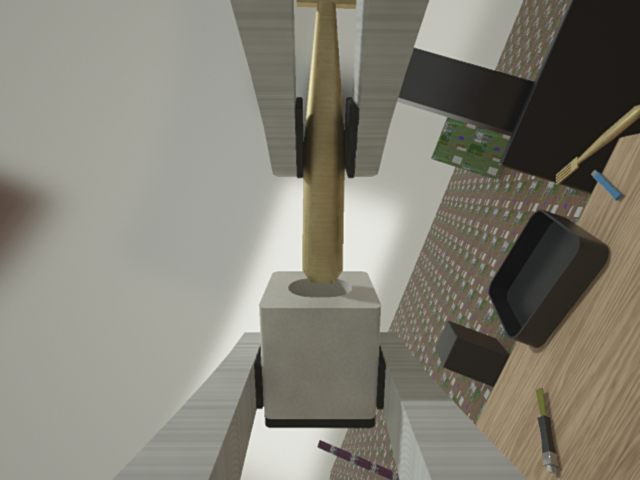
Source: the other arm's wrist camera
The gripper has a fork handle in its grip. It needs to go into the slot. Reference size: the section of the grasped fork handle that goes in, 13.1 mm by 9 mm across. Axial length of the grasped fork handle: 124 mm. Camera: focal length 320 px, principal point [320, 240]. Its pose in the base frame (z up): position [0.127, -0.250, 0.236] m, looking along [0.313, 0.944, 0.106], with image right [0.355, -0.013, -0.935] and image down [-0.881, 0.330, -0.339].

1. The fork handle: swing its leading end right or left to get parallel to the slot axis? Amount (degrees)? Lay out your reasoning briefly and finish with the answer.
Leading end at [322, 282]
50 mm back along its center line: [324, 123]
If it were straight, that would be at [322, 113]
The difference has a component of 2.3 px right
At about 3.38 px/mm, that's 2.3 / 3.38 = 0.7 mm
Its tail end leans asin(0.7 / 50) = 1° that way, so its leading end points left
Answer: right, 1 deg

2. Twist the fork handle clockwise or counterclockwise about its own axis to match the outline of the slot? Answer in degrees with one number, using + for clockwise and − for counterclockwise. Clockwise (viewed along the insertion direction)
2

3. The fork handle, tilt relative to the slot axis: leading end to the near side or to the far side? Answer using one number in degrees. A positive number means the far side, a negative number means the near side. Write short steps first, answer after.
If it were straight, the fork handle would be seen about 69° from end-on
It's seen about 82° from end-on
Its tail end leans 82 - 69 = 13° to the far side, so its leading end points to the near side
Answer: -13

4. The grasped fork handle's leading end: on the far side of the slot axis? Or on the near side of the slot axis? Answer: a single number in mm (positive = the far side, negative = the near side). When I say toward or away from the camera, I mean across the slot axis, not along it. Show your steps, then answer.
Leading end at [322, 282], slot at [320, 286]
Gap along the axis ≈ 1.6 mm
Pushed straight in, it lands at [322, 287]
Its miss has a component of 0.1 px to the near side
Scale that way ≈ 1.21 px/mm
Offset = 0.1 / 1.21 = 0.1 mm
Answer: -0.1

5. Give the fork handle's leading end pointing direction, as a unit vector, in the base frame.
[-0.88, 0.34, -0.32]

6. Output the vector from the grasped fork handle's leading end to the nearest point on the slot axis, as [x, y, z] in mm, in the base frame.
[-0.2, 0.1, 0.7]

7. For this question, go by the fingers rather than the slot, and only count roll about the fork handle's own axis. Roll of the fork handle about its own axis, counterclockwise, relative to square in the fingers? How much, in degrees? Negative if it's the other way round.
0
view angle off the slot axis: 68 deg
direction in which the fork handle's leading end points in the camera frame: [-0.01, 1.00, 0.01]
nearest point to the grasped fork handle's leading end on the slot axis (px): [320, 282]
